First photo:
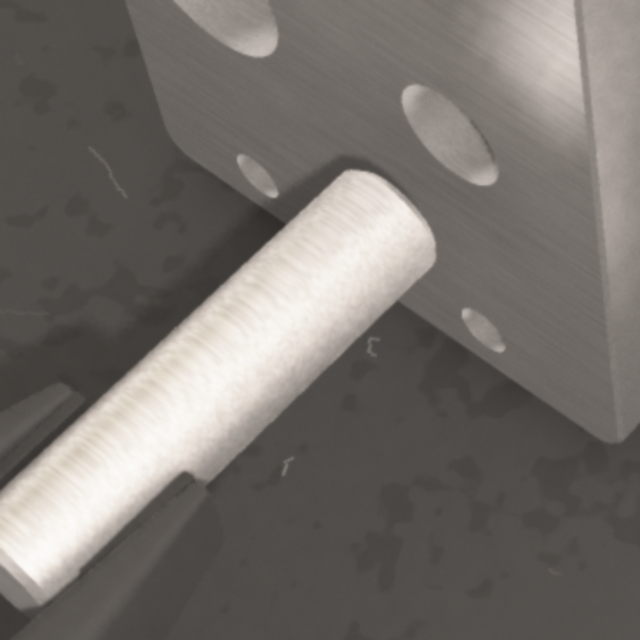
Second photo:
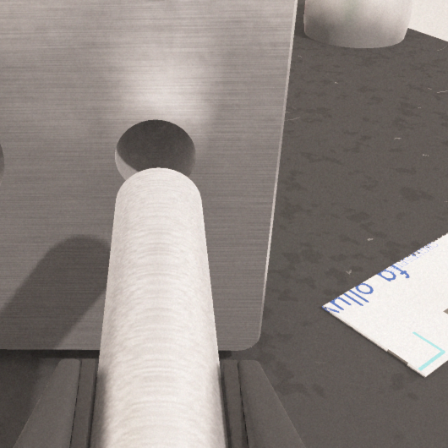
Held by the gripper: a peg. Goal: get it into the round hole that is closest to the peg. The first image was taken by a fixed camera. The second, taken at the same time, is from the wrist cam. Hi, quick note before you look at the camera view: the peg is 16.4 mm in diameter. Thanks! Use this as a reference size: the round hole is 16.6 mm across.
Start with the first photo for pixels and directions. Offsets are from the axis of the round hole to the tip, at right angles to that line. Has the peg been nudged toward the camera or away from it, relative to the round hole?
Away from it
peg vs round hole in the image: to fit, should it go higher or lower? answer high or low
high
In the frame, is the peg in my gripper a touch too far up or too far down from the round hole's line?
down
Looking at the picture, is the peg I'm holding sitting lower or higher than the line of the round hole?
lower
